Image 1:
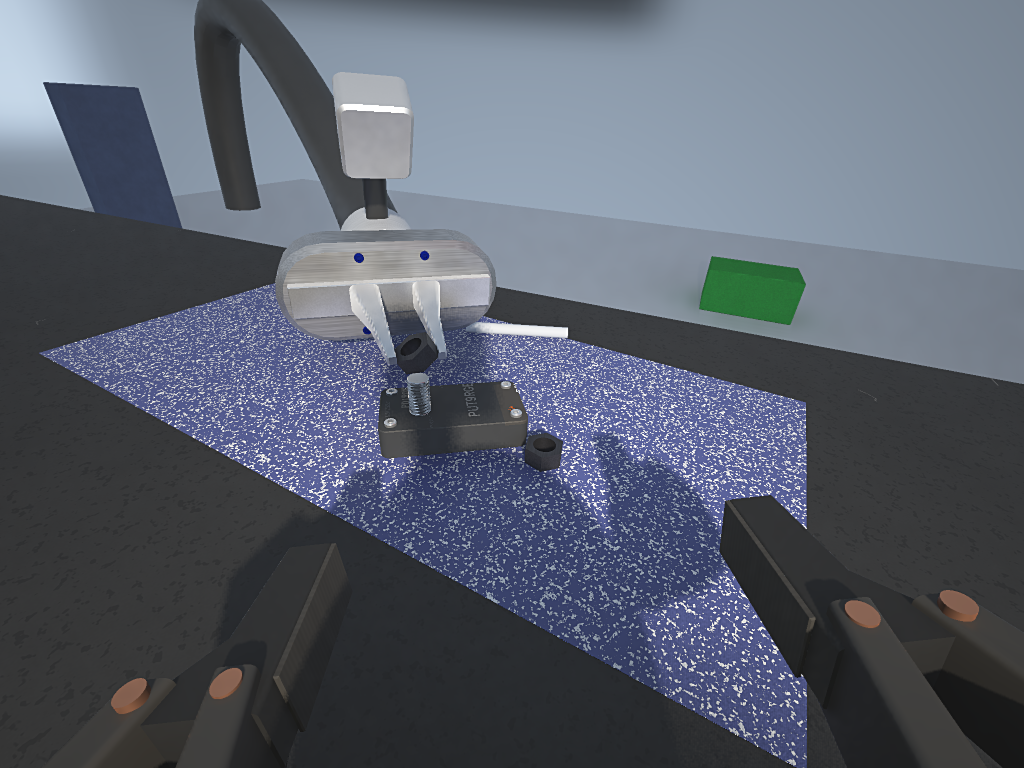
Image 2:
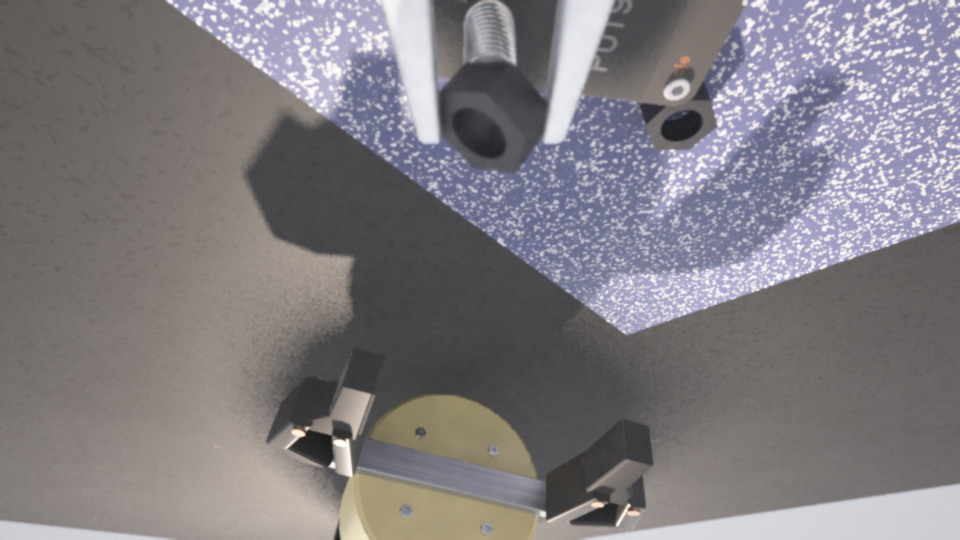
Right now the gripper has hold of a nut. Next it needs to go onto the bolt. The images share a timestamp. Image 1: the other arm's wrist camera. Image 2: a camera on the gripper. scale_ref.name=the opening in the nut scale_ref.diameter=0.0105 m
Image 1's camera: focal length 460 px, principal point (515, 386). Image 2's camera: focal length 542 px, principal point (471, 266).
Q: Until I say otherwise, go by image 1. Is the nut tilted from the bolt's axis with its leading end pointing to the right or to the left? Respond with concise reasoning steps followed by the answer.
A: Leading end at (421, 360)
10 mm back along its center line: (408, 344)
If it were straight, that would be at (420, 339)
The difference has a component of 11.9 px to the left
At about 2.4 px/mm, that's 11.9 / 2.4 = 5.0 mm
Its back end leans asin(5.0 / 10) = 30° that way, so its leading end points to the right
Answer: Right
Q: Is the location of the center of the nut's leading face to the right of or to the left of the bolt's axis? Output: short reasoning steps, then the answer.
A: Leading end at (421, 360), bolt at (417, 377)
Gap along the axis ≈ 8.2 mm
Pushed straight on, it lands at (422, 376)
Its miss has a component of 4.9 px to the right
Scale that way ≈ 2.29 px/mm
Offset = 4.9 / 2.29 = 2.1 mm
Answer: Right
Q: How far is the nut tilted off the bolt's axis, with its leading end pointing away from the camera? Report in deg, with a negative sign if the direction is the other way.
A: 9
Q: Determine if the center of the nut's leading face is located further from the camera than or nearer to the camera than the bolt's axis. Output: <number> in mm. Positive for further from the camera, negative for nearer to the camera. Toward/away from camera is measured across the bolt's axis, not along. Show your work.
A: Image 1: leading end at (421, 360), bolt at (417, 377)
Image 2: leading end at (504, 102), bolt at (490, 77)
Let g be the gap along the axis, d the offset away from image 1's camera, and s the offset to the right in image 1
s ≈ 2.1 mm
In image 1 it looks 7.7 mm out along the axis: 0.87 g + 0.5 d = 7.7
In image 2 it looks 4.2 mm out along the axis: 0.58 g - 0.8 d + 0.15 s = 4.2
Solving: g = 8.2 mm, d = 1.1 mm
Answer: 1.1
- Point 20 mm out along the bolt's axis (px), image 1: (415, 336)
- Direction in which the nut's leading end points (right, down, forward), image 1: [0.41, 0.63, 0.66]
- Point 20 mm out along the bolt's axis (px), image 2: (491, 154)
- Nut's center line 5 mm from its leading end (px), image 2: (489, 120)
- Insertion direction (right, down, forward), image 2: [0.01, -0.82, 0.57]
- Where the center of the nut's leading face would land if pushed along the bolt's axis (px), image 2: (502, 73)
